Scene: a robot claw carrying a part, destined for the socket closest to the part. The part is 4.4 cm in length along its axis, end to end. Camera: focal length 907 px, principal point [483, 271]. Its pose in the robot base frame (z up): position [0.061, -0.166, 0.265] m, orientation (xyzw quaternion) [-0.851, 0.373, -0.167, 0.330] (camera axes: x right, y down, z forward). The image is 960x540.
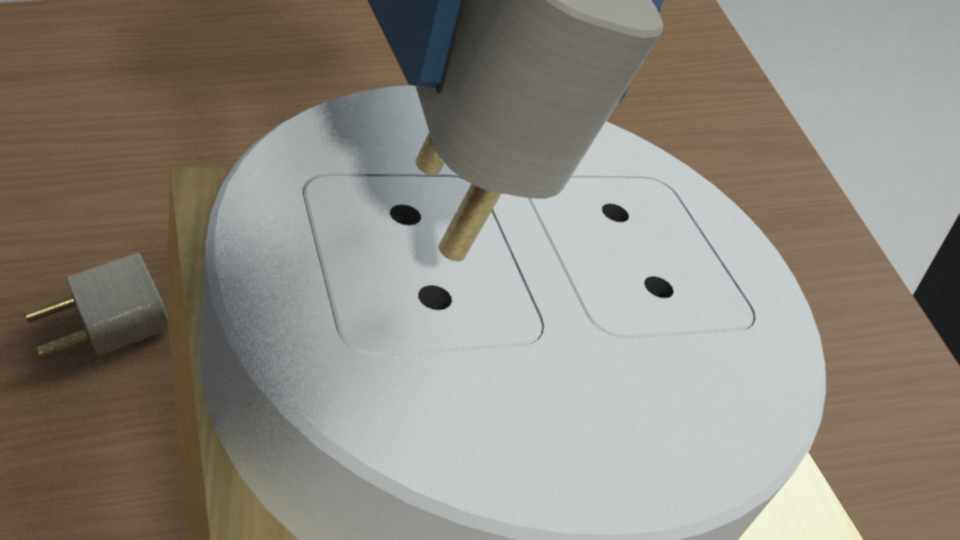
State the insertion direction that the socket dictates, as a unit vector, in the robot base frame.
[-0.19, 0.11, -0.98]
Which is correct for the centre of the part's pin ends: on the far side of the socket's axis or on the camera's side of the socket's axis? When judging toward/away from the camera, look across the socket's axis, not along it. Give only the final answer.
far side
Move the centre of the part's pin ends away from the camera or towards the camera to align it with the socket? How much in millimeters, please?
towards, 1.0 mm
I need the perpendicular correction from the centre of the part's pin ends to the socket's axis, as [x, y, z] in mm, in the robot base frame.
[-1.3, 0.2, 0.3]
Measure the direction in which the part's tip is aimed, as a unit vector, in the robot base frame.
[-0.30, 0.23, -0.93]
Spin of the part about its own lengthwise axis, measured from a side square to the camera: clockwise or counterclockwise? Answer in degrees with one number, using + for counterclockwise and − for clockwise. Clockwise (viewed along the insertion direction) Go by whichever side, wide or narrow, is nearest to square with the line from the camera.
29.1
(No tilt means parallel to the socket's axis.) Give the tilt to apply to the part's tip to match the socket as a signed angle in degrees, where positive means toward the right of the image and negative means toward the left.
+9.4°
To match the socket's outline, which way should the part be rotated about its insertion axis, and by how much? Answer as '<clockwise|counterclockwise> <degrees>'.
counterclockwise 3.3
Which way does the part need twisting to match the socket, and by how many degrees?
Counterclockwise, 3.3°
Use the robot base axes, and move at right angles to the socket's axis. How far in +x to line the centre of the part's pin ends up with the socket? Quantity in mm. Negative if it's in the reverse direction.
-1.3
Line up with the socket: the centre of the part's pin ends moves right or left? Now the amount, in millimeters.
left, 0.9 mm
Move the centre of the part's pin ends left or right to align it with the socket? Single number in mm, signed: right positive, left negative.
-0.9
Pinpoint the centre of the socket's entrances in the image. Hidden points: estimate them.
[419, 254]
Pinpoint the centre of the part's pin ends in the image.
[438, 208]
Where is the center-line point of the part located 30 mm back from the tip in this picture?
[522, 46]
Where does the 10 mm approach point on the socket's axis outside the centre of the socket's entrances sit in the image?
[432, 206]
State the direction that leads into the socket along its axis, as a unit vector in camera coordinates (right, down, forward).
[-0.25, 0.71, 0.66]
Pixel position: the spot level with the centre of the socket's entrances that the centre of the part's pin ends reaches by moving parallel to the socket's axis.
[426, 252]
